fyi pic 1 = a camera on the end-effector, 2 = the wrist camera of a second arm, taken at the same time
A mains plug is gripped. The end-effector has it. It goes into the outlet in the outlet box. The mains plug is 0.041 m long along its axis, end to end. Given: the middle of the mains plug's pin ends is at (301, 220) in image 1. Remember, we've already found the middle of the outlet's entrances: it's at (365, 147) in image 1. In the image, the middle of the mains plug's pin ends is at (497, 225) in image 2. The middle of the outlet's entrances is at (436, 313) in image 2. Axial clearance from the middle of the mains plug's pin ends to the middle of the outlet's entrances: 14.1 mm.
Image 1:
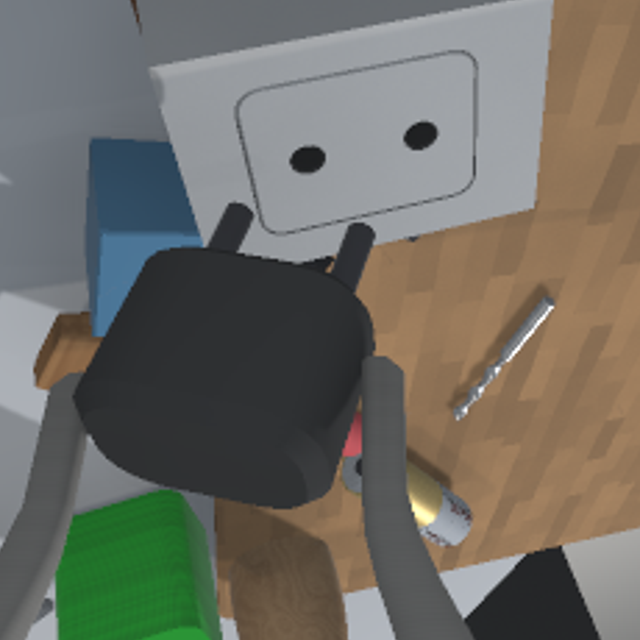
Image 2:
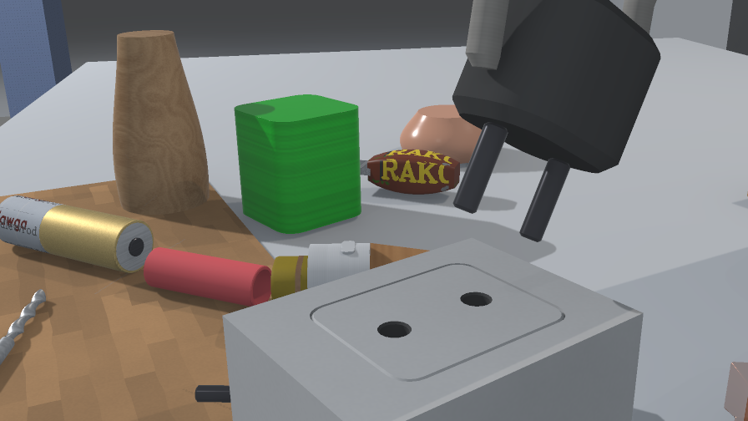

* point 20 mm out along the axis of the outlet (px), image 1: (398, 231)
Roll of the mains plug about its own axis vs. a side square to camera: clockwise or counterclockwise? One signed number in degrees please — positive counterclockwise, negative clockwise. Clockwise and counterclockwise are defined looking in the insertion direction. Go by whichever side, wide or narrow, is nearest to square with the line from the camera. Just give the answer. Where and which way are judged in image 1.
22
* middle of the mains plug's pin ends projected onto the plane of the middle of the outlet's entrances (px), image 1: (283, 160)
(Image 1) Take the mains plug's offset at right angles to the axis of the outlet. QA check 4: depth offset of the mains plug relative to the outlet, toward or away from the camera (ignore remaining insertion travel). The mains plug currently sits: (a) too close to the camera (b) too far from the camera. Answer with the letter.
a
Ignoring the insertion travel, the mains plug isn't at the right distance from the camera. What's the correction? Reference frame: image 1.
Move it farther from the camera.
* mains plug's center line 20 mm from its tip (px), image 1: (256, 324)
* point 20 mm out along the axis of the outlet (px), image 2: (437, 209)
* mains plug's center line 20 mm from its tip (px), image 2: (538, 122)
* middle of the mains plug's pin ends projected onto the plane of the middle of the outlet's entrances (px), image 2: (495, 295)
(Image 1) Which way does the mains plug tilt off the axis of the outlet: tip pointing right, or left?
right
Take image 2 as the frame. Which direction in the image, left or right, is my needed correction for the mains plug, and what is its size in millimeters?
Left, 10.6 mm
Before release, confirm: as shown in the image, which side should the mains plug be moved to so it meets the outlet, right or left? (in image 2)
Left
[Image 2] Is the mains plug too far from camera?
Yes
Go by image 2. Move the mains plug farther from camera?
No
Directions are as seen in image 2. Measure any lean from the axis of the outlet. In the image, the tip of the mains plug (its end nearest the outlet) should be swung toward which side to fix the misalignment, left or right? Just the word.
right
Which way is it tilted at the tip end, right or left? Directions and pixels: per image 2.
left
